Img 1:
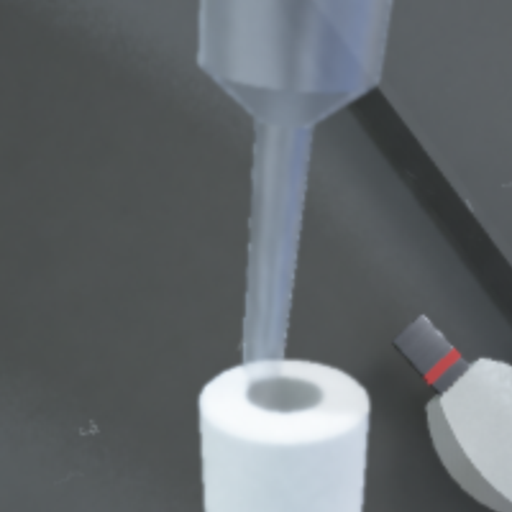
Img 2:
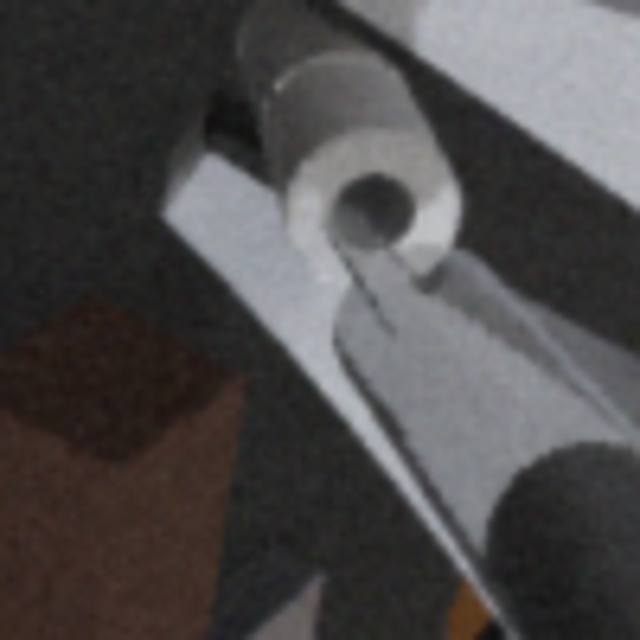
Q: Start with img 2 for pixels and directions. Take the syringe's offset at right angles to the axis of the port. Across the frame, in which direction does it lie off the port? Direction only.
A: left

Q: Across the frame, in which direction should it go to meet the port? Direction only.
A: right

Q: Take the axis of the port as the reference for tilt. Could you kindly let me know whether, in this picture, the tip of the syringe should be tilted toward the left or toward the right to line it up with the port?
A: The tip should be tilted toward the right.

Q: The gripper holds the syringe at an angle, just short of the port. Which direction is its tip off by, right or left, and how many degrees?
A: Left, 7 degrees
